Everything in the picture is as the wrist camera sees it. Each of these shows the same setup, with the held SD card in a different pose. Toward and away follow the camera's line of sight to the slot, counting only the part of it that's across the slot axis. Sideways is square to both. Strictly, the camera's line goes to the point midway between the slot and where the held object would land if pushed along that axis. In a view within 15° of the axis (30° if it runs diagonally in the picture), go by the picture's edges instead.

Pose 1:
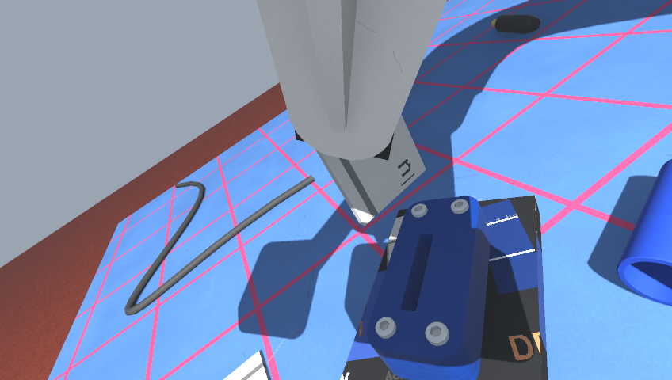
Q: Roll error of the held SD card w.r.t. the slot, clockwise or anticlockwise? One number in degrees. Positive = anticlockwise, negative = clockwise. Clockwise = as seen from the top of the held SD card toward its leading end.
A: -29

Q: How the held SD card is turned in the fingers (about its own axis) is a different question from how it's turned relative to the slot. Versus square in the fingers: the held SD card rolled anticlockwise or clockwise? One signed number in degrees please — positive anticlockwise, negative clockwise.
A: -29

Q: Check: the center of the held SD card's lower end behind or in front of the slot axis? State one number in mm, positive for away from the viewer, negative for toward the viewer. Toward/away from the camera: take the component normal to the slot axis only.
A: 6.2

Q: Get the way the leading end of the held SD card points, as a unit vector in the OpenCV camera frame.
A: [0.48, 0.78, 0.41]

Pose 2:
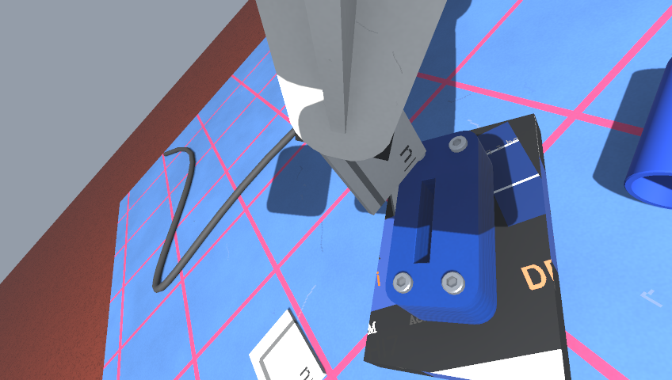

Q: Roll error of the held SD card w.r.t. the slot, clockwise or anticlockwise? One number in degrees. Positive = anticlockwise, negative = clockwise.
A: -30

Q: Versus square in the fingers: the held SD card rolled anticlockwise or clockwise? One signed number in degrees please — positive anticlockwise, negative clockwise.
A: -30

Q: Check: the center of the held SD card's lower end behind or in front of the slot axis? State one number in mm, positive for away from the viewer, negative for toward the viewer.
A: 7.1

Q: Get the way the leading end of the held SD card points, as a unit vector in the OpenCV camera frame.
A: [0.55, 0.63, 0.55]

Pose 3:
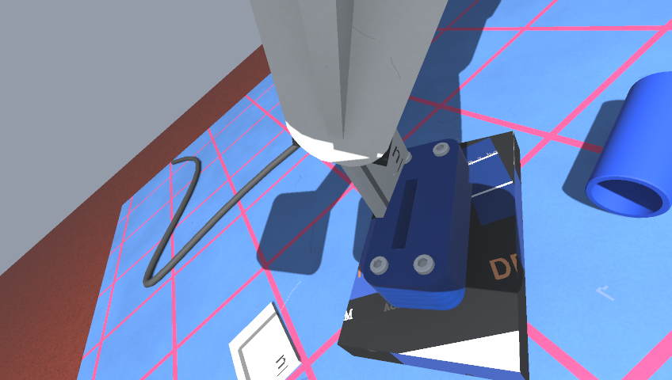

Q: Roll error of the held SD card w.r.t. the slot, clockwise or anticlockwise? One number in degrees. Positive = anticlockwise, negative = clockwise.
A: -6

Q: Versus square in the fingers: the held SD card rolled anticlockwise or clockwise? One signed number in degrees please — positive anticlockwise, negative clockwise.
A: -6

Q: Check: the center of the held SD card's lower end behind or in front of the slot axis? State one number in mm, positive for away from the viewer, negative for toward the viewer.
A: -1.4

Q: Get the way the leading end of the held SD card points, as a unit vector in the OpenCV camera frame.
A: [0.49, 0.65, 0.57]

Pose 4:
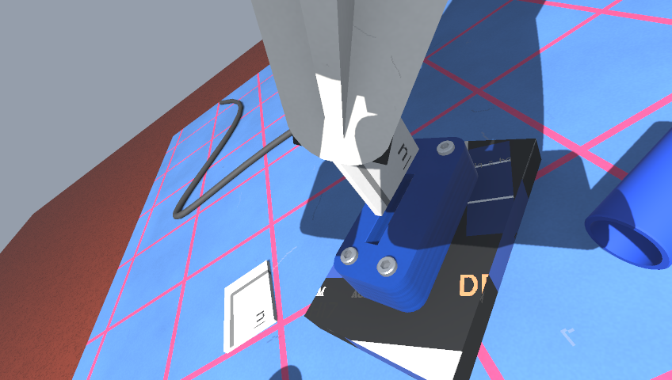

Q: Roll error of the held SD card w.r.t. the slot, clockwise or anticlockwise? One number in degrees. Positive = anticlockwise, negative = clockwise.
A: -2

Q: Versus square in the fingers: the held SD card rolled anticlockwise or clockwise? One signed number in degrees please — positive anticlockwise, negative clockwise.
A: -17

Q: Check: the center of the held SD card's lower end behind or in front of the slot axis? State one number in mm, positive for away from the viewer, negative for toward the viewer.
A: -1.9

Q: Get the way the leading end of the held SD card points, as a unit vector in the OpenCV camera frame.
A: [0.55, 0.63, 0.55]

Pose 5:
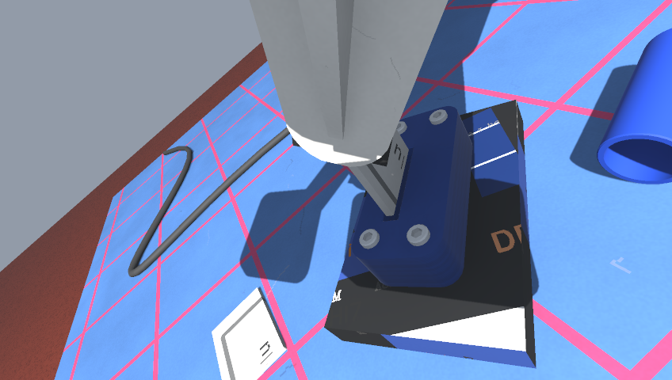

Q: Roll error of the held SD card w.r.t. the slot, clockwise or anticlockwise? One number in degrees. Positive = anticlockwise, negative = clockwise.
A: 0

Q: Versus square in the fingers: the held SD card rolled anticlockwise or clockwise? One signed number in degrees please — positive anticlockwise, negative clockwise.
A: 0

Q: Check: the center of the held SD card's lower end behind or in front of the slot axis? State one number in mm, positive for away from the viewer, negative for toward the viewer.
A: 0.0

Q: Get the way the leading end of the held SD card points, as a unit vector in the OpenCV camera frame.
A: [0.55, 0.63, 0.55]
